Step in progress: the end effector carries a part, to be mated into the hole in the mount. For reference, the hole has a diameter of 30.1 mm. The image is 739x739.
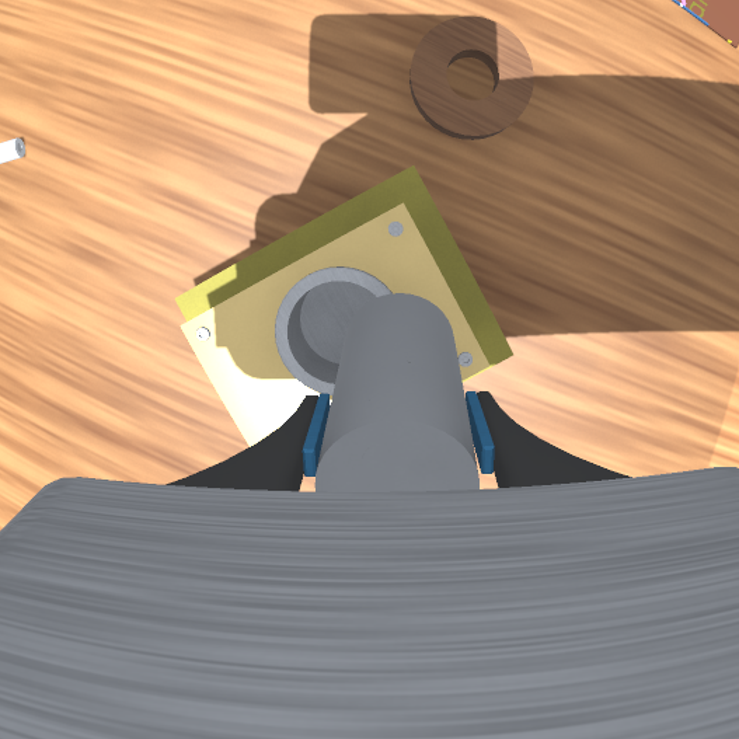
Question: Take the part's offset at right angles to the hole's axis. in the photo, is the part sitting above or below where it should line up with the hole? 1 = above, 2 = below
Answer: 2
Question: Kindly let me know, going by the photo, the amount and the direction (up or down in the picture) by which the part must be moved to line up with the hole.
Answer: Up, 1 mm
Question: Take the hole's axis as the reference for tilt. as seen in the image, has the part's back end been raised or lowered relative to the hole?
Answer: it's been lowered.
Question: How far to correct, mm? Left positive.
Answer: 17 mm
